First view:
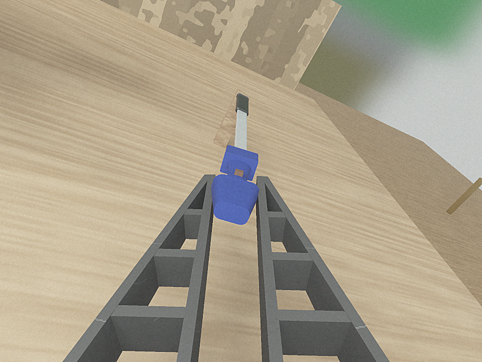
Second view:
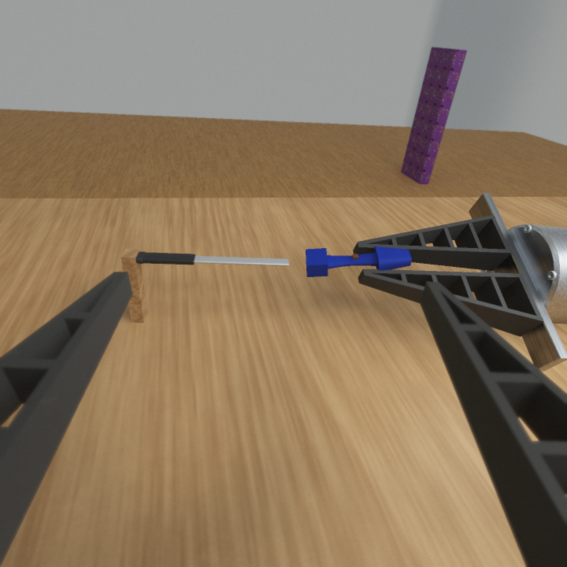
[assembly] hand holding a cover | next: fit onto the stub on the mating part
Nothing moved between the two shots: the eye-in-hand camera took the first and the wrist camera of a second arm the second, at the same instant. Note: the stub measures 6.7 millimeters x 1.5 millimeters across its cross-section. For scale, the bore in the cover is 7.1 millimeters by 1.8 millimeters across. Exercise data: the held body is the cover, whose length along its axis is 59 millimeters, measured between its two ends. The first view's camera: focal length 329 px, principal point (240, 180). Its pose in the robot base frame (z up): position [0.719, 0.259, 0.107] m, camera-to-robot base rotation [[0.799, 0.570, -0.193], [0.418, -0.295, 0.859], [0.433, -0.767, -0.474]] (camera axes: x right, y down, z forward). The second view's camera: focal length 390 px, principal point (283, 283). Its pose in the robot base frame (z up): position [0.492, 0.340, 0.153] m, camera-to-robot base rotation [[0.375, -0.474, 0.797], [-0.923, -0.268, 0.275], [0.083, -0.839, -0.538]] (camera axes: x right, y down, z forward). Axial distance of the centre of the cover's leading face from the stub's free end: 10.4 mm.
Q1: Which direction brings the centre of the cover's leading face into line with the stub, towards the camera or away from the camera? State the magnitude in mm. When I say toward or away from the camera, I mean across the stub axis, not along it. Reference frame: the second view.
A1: 0.1 mm away
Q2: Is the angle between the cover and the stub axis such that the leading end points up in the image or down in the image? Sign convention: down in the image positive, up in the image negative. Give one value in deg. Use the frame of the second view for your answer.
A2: 5
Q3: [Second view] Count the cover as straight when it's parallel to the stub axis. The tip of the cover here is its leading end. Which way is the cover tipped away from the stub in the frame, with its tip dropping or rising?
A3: dropping
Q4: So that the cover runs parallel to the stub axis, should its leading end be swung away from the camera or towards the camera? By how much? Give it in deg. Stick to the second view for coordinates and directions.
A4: 10° towards
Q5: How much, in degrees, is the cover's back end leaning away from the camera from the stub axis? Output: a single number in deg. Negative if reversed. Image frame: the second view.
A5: -10
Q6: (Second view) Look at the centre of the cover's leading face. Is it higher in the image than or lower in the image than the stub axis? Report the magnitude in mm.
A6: 0.0 mm
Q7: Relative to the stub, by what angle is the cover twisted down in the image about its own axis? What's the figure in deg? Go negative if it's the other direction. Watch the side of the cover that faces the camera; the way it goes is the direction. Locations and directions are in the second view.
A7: 9
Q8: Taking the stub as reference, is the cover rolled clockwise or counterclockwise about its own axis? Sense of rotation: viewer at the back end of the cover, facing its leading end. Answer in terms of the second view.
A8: Counterclockwise
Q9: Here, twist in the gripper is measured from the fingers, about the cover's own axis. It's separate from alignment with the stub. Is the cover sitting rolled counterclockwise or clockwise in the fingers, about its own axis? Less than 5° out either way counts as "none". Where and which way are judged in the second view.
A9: Clockwise
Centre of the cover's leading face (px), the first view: (240, 158)
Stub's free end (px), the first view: (240, 149)
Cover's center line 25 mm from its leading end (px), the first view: (237, 176)
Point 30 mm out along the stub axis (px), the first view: (239, 180)
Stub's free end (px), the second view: (288, 262)
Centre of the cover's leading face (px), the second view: (306, 263)
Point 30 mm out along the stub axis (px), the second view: (339, 264)
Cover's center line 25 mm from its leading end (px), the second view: (349, 260)
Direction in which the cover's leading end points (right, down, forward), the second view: [-1.00, 0.05, 0.07]
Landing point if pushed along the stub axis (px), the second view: (288, 262)
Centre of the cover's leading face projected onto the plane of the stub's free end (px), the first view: (240, 149)
